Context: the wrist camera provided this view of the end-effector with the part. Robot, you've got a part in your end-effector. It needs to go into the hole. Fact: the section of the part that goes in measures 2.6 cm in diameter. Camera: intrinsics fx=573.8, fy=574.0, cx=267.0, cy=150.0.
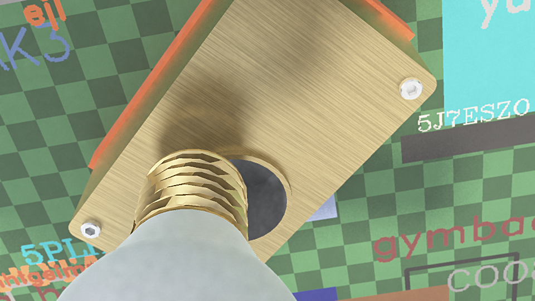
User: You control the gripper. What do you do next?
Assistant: Move the part 10.7 mm to the right and 7.6 mm away from the viewer. Then slide it straight in.
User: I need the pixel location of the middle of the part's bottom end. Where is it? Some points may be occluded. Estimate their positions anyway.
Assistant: [194, 191]
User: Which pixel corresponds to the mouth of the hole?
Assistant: [235, 202]
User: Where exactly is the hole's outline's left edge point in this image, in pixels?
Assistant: [184, 198]
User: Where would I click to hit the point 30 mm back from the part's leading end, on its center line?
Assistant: [186, 274]
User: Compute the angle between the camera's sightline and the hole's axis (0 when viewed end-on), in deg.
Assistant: 36 degrees
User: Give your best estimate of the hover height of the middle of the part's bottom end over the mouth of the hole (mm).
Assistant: 7.3 mm
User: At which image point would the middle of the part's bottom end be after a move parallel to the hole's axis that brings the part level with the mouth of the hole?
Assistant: [197, 175]
